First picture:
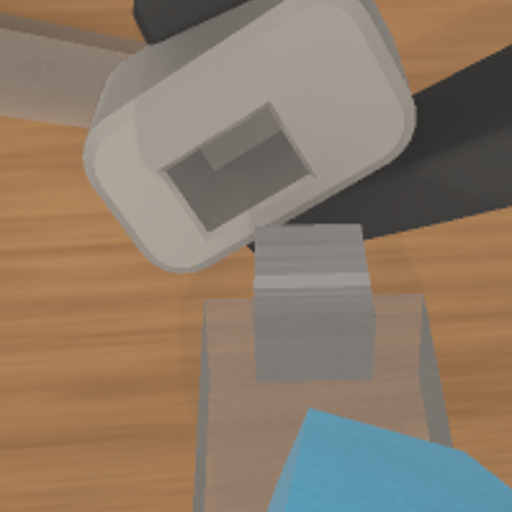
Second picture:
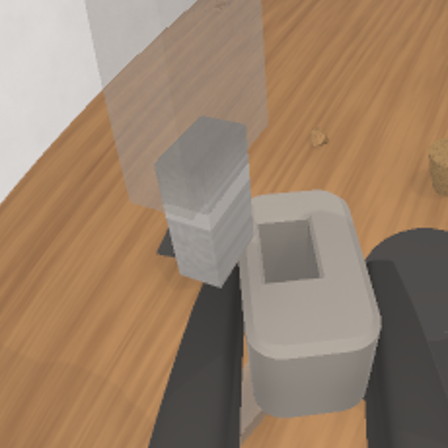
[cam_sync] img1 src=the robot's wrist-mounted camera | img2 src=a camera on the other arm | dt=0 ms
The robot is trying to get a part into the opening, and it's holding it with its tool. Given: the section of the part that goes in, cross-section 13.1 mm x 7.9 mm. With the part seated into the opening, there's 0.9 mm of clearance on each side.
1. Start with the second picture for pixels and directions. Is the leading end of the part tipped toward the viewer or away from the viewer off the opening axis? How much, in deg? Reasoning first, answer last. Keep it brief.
Leading end at [218, 256]
30 mm back along its center line: [196, 109]
If it were straight, that would be at [196, 109]
The difference has a component of 0.0 px away from the viewer
At about 3.76 px/mm, that's 0.0 / 3.76 = 0.0 mm
Its back end leans asin(0.0 / 30) = 0° that way
Answer: 0°
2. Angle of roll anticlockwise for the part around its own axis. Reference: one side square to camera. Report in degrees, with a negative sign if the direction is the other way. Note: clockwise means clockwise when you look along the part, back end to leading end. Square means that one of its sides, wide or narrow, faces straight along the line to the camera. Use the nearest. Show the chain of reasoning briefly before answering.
Across its leading end, its midline runs from [199, 250] to [237, 262]
Square to the camera, that would run from [197, 259] to [239, 252]
So it's rolled about 35° clockwise
Answer: -35
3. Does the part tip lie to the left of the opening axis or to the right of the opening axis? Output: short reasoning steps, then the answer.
Leading end at [218, 256], opening at [287, 247]
Gap along the axis ≈ 2.4 mm
Pushed straight in, it lands at [219, 265]
Its miss has a component of 69.2 px to the left
Scale that way ≈ 5.53 px/mm
Offset = 69.2 / 5.53 = 12.5 mm
Answer: Left
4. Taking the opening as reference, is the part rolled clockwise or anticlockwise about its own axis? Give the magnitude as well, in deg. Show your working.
Across its leading end, its midline runs from [199, 250] to [237, 262]
Matched to the opening, that would run from [197, 258] to [239, 254]
So it's rolled about 30° clockwise
Answer: 30° clockwise
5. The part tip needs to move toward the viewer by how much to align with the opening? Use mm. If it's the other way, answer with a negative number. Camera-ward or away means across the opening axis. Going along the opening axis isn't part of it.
-3.0
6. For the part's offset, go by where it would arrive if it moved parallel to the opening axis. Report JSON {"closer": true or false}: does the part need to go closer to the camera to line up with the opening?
{"closer": false}
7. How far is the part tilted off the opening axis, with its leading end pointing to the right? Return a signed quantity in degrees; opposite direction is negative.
0
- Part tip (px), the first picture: [308, 252]
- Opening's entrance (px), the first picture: [237, 174]
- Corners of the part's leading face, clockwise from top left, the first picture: [258, 226], [357, 223], [356, 277], [260, 280]
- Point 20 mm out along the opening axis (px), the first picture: [233, 245]
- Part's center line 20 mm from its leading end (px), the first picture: [313, 331]
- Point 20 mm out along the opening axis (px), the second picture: [286, 159]
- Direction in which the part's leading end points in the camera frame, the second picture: [0.00, 0.62, 0.78]
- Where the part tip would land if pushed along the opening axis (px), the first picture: [307, 244]
